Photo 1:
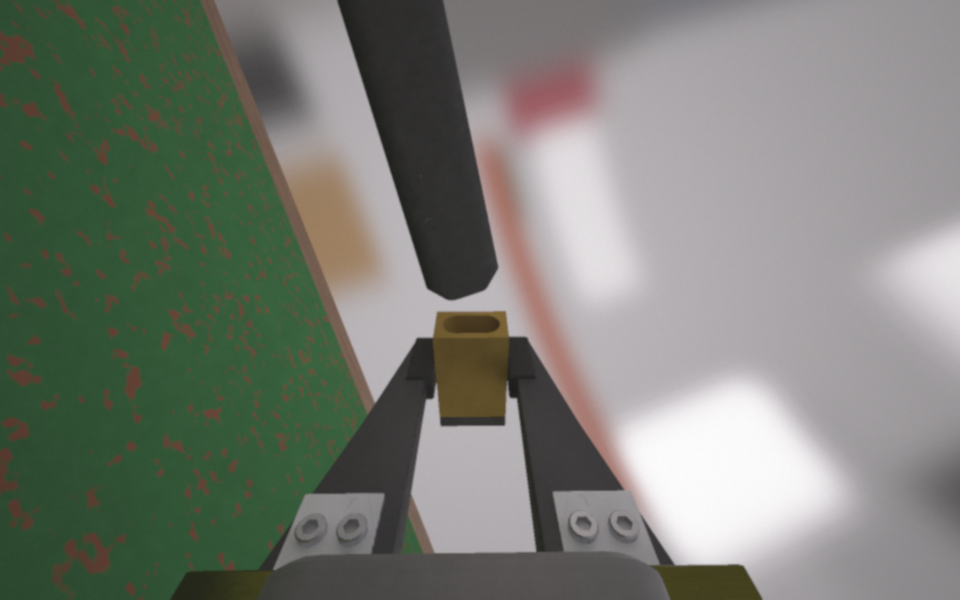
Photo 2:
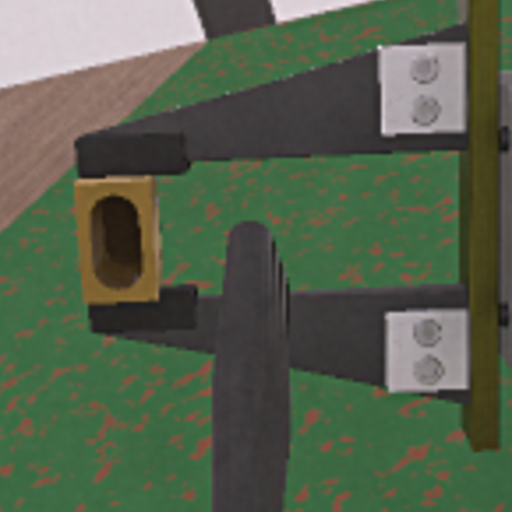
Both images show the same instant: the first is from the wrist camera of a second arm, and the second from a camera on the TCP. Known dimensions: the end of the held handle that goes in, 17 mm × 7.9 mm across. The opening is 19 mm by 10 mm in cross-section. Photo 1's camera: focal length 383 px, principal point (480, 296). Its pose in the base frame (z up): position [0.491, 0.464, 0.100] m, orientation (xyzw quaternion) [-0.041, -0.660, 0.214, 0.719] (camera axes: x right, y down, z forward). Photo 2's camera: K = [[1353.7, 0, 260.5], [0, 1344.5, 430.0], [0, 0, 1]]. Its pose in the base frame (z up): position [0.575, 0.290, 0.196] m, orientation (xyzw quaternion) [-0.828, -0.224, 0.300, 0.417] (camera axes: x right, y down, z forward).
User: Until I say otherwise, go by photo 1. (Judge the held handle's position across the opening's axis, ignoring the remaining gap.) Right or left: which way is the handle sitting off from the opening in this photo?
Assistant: left
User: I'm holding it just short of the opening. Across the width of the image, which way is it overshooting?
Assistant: To the left.
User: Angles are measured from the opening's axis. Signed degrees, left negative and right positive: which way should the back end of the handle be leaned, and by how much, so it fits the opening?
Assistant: +12°
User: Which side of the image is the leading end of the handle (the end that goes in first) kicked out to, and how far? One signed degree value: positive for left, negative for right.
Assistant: -12°
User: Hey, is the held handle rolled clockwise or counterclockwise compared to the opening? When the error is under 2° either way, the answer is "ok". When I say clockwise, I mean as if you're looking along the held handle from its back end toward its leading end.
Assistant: counterclockwise
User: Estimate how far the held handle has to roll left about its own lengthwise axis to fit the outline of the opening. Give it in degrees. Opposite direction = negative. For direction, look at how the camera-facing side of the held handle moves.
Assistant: 16
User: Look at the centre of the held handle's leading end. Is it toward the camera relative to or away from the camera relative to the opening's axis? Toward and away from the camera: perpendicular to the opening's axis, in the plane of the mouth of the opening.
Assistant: toward
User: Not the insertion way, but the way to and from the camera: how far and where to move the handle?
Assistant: 27.1 mm farther from the camera
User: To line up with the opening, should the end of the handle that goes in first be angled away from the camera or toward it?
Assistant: away
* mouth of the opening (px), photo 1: (471, 323)
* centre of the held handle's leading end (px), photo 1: (466, 291)
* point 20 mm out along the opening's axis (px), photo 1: (470, 270)
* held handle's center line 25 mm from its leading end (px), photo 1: (438, 183)
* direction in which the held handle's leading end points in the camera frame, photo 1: [0.21, 0.87, 0.46]
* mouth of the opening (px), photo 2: (116, 243)
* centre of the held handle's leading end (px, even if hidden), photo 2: (259, 257)
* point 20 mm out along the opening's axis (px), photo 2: (109, 257)
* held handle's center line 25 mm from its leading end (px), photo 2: (256, 309)
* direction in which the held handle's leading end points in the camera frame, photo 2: [0.02, -0.46, 0.89]
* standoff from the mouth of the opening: 28.6 mm
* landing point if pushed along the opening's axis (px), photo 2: (252, 237)
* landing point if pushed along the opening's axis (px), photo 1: (468, 382)
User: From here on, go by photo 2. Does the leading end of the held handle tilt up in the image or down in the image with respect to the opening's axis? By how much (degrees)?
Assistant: 12° up
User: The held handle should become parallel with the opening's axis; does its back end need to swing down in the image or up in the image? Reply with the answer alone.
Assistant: up
